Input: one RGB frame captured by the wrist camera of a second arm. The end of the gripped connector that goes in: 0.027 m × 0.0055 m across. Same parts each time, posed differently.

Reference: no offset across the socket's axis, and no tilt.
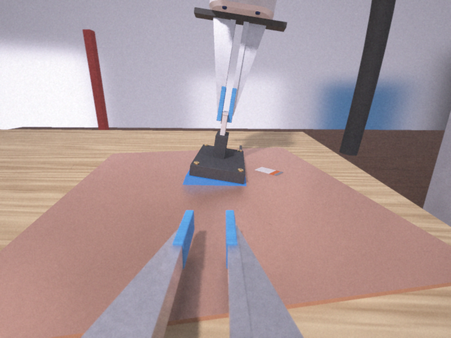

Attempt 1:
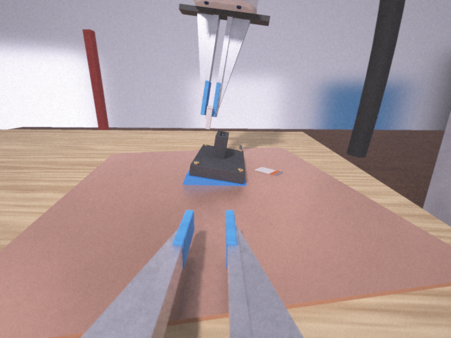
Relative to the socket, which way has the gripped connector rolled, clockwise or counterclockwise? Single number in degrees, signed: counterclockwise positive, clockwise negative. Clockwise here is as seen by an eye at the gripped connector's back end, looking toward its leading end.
4
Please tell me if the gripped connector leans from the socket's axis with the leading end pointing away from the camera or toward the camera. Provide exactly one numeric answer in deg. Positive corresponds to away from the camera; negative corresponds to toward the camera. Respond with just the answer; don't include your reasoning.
-3
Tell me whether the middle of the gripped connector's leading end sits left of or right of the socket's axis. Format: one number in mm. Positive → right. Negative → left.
-18.9

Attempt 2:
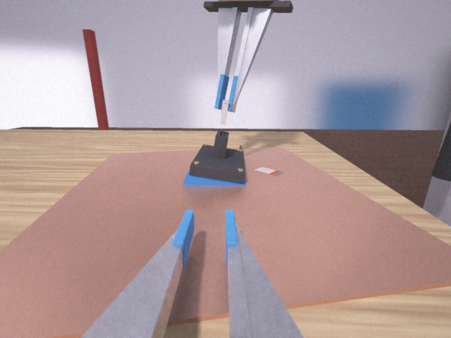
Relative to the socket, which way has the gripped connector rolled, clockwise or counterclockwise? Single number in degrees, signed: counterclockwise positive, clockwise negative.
3
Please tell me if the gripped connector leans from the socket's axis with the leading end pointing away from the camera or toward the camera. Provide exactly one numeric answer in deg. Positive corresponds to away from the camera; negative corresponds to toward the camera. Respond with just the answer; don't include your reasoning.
0
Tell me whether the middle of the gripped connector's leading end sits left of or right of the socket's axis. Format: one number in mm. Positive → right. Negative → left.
-1.7
